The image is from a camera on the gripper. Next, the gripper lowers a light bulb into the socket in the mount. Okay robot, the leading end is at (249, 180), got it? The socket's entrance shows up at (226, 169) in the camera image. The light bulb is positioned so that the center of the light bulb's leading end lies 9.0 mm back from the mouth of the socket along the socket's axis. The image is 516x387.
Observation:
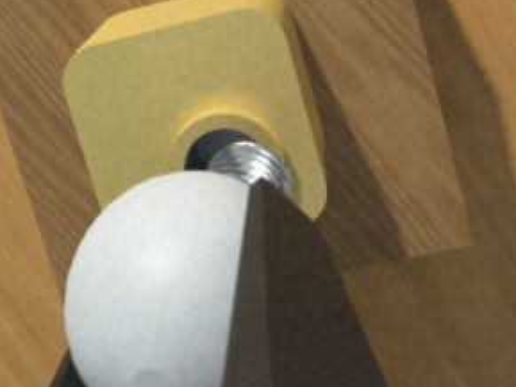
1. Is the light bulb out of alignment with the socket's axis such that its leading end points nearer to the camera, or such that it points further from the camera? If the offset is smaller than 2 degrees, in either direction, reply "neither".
nearer
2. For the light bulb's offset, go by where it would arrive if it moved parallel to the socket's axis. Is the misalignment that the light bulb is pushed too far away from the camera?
No
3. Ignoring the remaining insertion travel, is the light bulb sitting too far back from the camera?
No.
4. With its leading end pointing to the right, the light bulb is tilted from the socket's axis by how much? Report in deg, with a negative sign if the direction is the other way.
9
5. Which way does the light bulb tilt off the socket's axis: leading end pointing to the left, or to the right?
right
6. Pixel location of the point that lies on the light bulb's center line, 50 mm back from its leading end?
(169, 347)
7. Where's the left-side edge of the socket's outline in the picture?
(184, 160)
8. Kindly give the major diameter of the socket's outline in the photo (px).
85 px
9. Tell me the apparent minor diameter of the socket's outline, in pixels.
79 px
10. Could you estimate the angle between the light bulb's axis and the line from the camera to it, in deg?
30 degrees
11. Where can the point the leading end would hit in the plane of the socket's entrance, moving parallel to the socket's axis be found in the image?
(252, 161)
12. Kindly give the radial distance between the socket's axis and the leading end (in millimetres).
6 mm
